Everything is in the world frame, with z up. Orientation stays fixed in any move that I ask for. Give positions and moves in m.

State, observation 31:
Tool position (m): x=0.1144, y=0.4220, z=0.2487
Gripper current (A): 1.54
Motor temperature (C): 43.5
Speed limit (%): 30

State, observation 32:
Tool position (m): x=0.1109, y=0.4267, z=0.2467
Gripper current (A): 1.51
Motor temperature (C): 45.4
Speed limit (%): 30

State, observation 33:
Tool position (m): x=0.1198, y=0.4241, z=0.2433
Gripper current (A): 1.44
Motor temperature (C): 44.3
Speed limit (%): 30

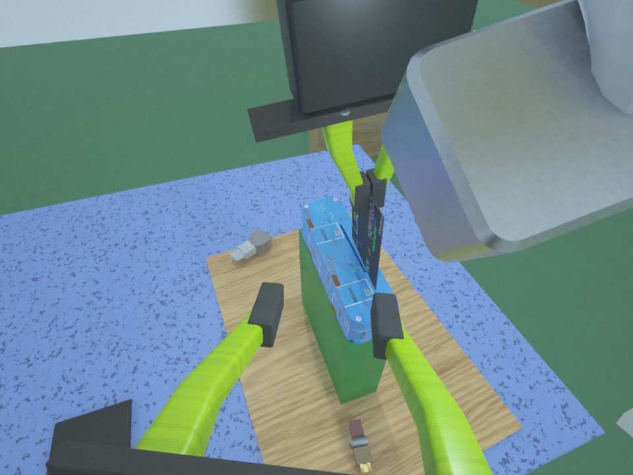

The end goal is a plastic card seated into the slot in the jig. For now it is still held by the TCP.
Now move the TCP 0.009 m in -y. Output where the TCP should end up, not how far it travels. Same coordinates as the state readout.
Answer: x=0.1198, y=0.4151, z=0.2433
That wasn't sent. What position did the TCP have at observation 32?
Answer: x=0.1109, y=0.4267, z=0.2467
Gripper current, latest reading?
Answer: 1.44 A
